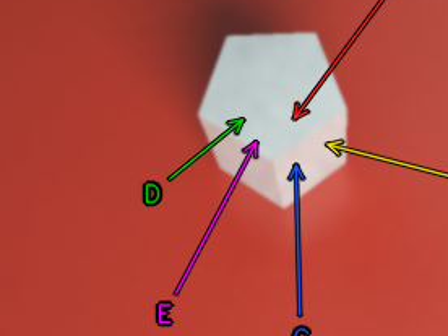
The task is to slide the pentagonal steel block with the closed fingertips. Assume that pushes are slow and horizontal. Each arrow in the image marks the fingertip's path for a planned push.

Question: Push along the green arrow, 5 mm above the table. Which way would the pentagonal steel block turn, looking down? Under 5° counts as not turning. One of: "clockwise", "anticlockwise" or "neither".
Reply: clockwise

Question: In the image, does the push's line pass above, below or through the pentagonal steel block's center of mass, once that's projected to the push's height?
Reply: Above it

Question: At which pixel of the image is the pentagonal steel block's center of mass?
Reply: [277, 119]

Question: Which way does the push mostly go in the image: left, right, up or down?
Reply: right
